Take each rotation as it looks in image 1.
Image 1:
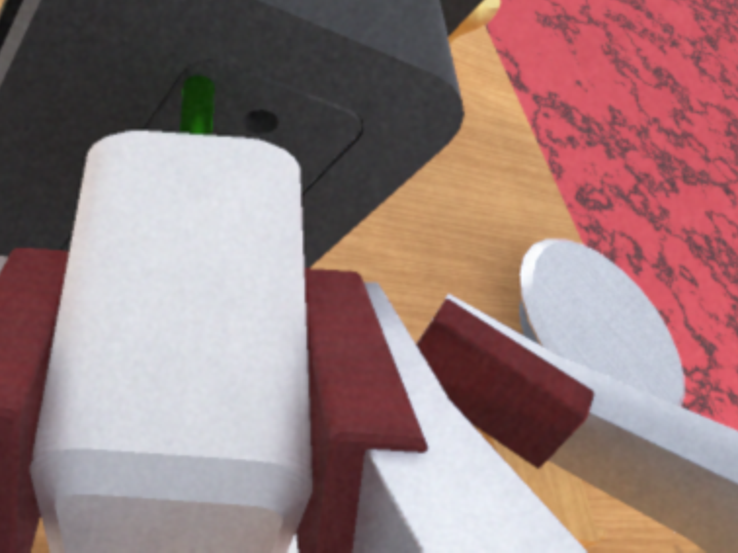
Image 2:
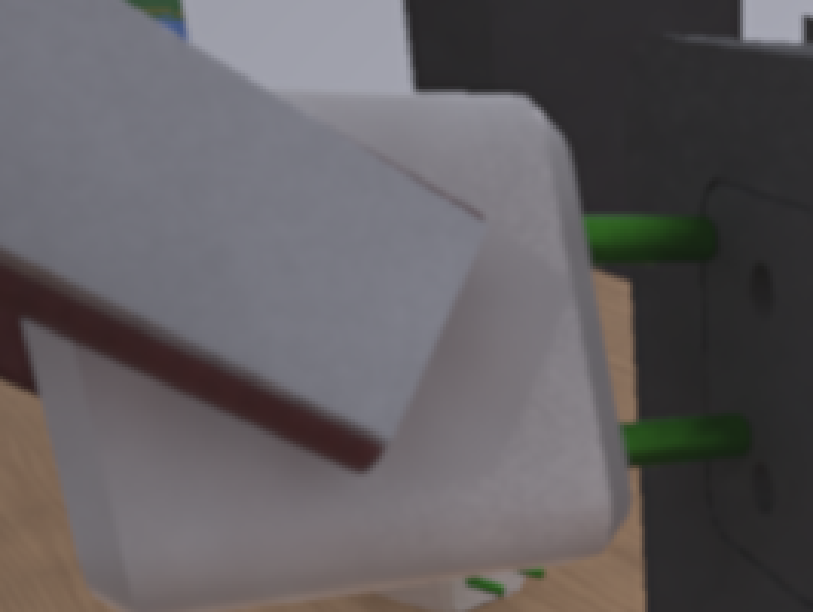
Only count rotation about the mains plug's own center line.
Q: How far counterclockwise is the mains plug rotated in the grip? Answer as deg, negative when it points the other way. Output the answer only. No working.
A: 0.0
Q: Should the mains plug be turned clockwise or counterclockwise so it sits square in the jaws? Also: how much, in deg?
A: 0.0°
